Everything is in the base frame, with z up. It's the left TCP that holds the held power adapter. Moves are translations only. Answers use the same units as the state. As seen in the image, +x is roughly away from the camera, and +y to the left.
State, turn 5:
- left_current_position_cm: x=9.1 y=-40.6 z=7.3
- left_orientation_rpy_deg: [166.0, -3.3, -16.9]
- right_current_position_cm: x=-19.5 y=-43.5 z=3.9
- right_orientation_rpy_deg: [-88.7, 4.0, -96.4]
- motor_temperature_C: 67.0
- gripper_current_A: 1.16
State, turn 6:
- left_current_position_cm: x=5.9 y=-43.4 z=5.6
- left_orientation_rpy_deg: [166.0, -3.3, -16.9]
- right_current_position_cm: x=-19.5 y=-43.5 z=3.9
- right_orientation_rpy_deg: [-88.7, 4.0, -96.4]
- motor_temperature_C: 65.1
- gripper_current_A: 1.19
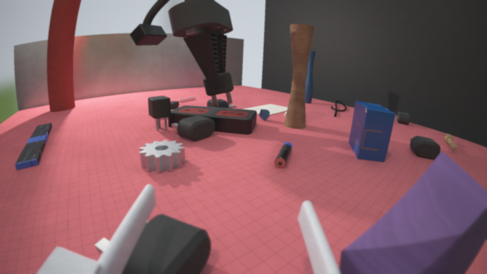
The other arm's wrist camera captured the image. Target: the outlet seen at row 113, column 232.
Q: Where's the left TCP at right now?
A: x=5.9 y=-43.4 z=5.6
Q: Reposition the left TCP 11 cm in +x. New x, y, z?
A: x=16.9 y=-43.4 z=5.6
